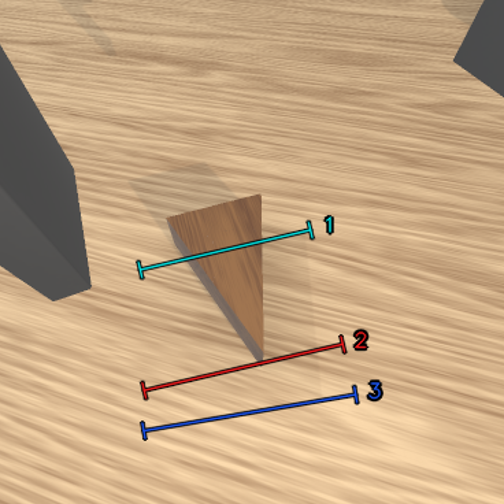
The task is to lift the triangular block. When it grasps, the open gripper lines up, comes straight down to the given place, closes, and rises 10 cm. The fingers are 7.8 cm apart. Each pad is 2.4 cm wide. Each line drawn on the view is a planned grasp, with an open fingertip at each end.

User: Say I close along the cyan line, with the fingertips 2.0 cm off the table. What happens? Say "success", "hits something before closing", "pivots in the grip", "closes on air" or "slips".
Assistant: success
